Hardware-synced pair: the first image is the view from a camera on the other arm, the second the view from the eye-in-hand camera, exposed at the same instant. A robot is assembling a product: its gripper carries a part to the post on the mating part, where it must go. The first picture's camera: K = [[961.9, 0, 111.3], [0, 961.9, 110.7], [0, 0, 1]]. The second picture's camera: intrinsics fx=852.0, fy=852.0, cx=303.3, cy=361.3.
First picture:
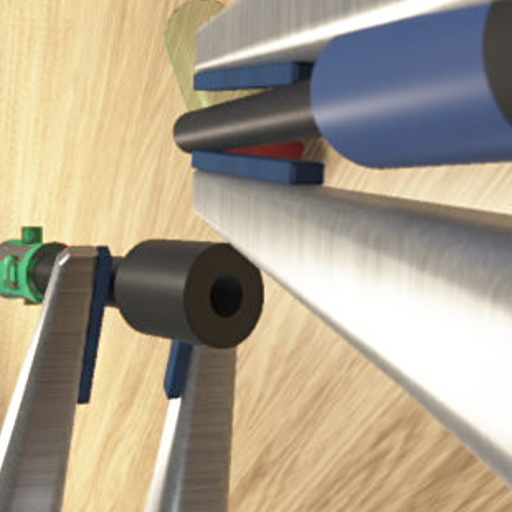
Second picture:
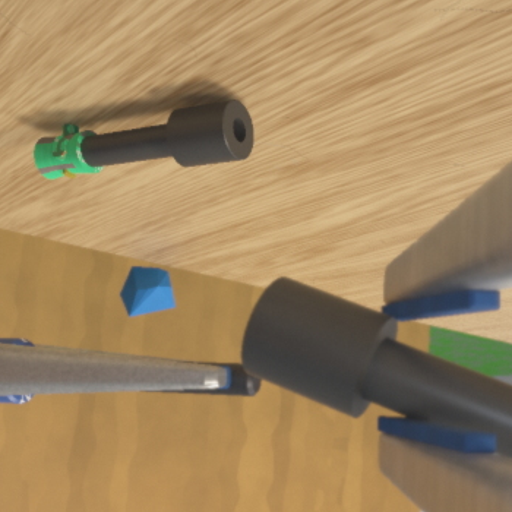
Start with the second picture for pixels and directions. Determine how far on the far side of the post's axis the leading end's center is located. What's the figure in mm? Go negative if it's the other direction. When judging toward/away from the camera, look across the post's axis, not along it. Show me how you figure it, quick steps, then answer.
The second picture: leading end at (266, 325), post at (257, 380)
The first picture: leading end at (226, 295), post at (191, 133)
Let g be the gap along the axis, d the offset away from the second picture's camera, and s the offset downward in the second picture
s ≈ -9.3 mm
In the second picture it looks 1.1 mm out along the axis: 0.93 g + 0.36 d + 0.01 s = 1.1
In the first picture it looks 25.1 mm across the axis (down is positive): -0.98 d - 0.22 s = 25.1
Solving: g = 10.4 mm, d = -23.5 mm
=> -23.5
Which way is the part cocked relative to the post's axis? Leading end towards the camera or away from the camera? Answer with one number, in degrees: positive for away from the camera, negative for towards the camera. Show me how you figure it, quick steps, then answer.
If it were straight, the part would be seen about 69° from end-on
It's seen about 69° from end-on
Its back end leans 69 - 69 = 0°
=> 0
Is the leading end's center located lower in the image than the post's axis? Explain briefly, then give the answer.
Leading end at (266, 325), post at (257, 380)
Gap along the axis ≈ 10.6 mm
Pushed straight on, it lands at (203, 323)
Its miss has a component of 54.4 px up in the image
Scale that way ≈ 5.84 px/mm
Offset = 54.4 / 5.84 = 9.3 mm
=> No
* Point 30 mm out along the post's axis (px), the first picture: (134, 144)
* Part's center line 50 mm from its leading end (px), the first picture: (59, 274)
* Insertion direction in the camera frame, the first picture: [0.25, -0.09, -0.97]
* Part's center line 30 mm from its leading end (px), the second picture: (448, 397)
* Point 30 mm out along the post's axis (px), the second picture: (418, 386)
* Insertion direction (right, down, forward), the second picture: [-0.95, -0.03, 0.31]
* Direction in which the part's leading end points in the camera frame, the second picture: [-0.88, -0.36, 0.30]
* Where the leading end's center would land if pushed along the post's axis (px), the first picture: (253, 303)
